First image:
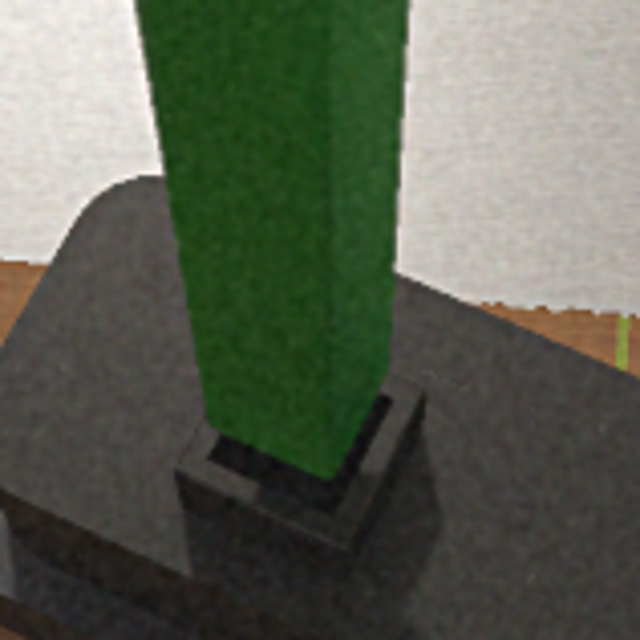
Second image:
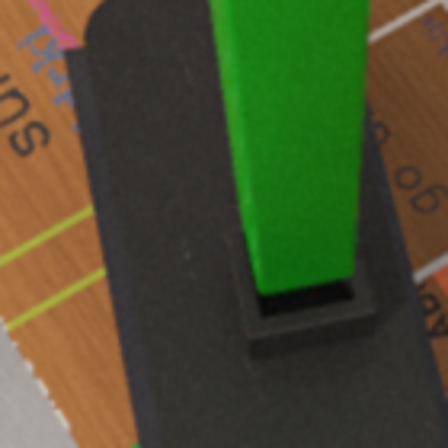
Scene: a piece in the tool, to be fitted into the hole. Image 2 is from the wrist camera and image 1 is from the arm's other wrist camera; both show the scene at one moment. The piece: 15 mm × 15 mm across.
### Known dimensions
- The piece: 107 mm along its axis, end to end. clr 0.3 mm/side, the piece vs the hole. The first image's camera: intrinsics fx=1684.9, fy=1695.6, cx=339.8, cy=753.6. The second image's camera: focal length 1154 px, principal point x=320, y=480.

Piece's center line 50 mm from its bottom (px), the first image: x=281, y=94
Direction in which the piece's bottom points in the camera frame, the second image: [0.00, 0.25, 0.97]
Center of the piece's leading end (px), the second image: x=297, y=241
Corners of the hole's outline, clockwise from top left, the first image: x=269, y=343, x=394, y=399, x=333, y=518, x=205, y=459
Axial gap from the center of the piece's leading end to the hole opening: 9 mm
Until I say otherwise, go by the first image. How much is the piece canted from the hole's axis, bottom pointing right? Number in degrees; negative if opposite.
0
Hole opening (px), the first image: x=300, y=429
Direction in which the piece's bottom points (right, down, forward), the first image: [0.00, 0.25, 0.97]
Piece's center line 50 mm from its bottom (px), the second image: x=287, y=39
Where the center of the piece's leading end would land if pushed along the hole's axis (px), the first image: x=300, y=429
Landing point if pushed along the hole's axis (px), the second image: x=298, y=265
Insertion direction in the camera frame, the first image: [0.00, 0.25, 0.97]
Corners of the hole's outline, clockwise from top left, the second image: x=241, y=231, x=334, y=212, x=356, y=299, x=260, y=319
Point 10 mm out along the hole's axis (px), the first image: x=298, y=387
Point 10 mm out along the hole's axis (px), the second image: x=297, y=237
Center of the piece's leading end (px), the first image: x=298, y=393
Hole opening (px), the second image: x=298, y=265
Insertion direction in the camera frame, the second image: [0.00, 0.25, 0.97]
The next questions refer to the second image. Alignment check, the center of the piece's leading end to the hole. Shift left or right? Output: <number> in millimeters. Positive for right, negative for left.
0
